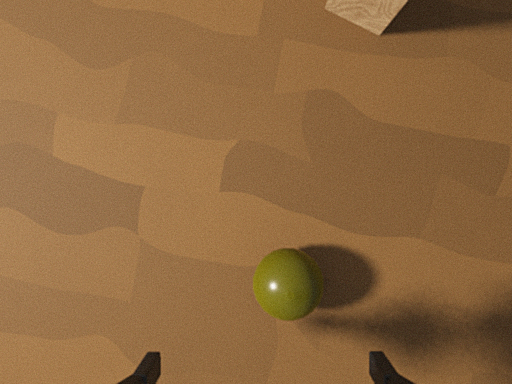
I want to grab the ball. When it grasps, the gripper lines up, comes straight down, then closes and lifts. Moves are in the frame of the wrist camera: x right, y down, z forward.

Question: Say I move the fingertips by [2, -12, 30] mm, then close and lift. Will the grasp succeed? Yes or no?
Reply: No
